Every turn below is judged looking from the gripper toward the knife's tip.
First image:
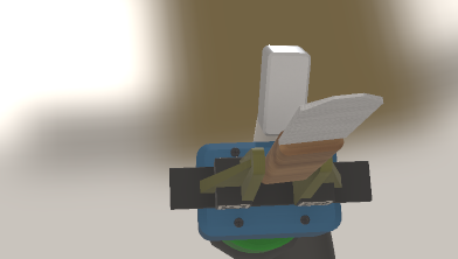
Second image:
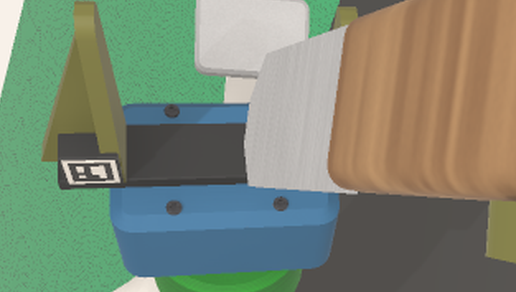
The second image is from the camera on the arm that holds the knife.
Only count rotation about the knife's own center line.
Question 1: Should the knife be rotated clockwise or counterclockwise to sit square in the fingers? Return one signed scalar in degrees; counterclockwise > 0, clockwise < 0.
4
